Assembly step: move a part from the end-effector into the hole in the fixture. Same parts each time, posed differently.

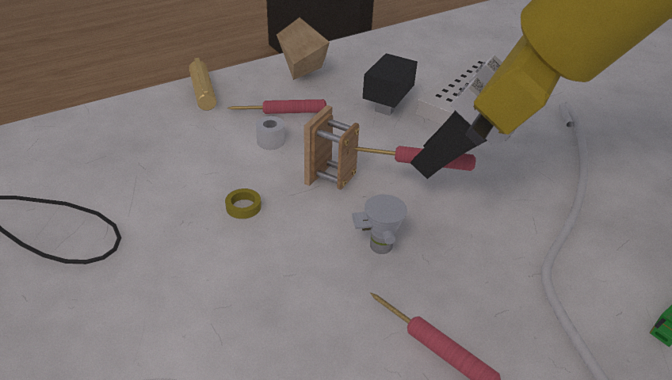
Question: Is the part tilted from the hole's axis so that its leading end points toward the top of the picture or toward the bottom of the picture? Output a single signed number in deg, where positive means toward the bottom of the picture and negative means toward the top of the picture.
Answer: 12
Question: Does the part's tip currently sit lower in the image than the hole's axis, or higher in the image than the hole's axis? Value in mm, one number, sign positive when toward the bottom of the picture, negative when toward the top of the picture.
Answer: -3.8

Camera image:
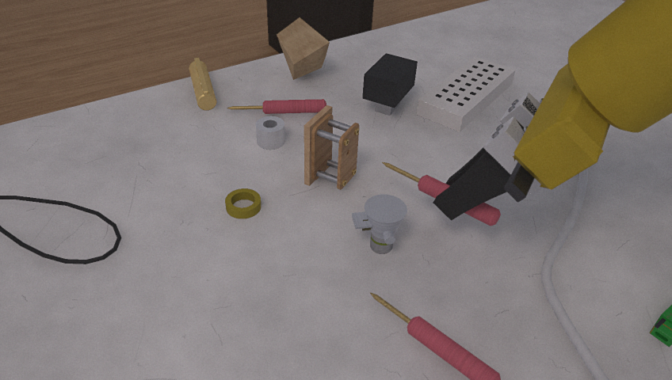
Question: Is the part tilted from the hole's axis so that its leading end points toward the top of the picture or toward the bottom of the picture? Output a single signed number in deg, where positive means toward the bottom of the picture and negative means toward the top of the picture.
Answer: -6
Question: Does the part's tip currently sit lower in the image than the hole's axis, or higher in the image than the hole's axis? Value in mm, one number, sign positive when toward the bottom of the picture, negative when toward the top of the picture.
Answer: -1.4

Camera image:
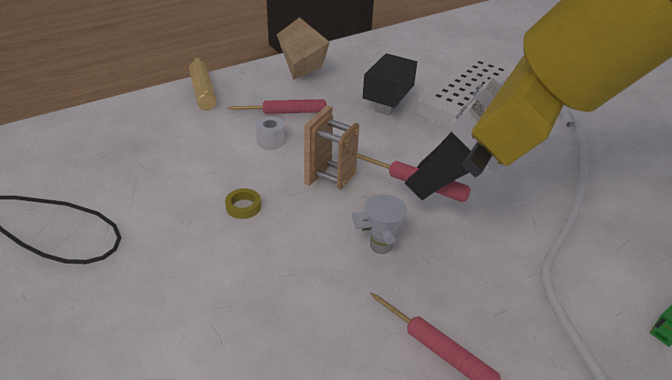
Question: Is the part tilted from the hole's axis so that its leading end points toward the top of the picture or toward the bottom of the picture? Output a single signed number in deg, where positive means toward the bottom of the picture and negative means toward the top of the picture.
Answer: 0
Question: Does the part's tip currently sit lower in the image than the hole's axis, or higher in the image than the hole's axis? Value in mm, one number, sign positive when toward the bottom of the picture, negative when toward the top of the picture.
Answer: 0.0

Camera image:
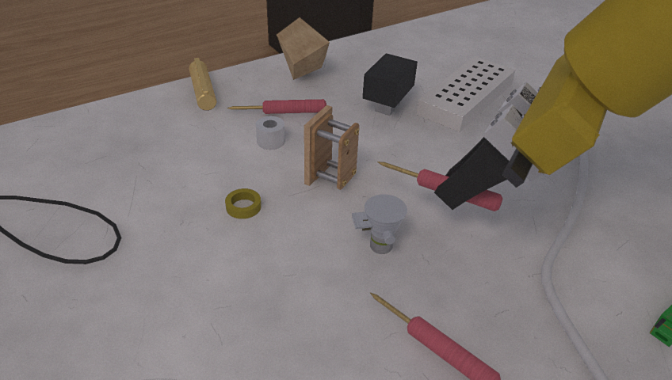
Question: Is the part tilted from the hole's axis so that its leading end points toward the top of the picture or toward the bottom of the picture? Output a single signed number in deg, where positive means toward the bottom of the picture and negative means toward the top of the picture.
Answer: 1
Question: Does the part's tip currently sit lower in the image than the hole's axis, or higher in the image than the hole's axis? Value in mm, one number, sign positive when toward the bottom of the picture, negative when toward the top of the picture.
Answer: -0.6

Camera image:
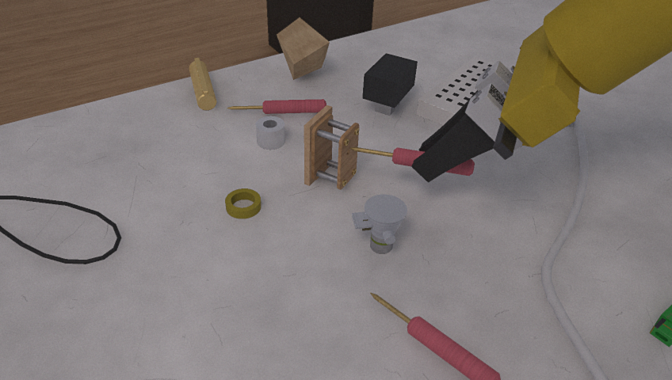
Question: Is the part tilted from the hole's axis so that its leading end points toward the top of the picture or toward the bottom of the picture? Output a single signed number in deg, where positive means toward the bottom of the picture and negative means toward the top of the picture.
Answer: 10
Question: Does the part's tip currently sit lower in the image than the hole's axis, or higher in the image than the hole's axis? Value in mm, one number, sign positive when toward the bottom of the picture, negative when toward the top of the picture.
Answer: -3.2

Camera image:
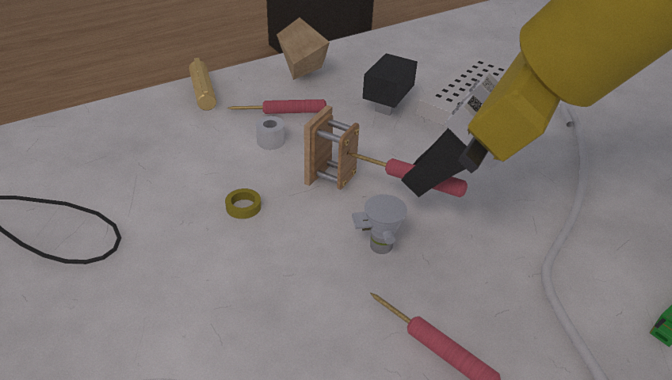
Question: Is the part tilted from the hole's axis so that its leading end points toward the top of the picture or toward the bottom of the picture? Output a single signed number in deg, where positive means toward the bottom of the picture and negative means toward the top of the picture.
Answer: 2
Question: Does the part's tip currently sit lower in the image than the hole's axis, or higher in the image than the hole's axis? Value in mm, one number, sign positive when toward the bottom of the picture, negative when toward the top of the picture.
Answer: 0.5

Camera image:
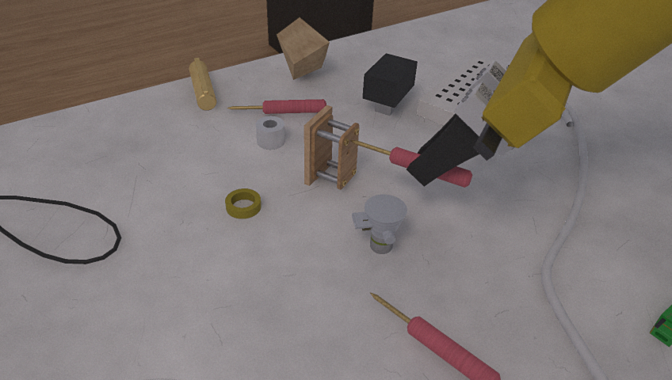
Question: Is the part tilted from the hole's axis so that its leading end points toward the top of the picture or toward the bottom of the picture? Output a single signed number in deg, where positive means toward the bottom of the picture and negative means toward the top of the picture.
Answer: 1
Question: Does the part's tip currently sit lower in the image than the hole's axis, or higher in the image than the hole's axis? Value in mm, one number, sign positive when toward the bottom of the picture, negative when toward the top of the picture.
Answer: -8.5
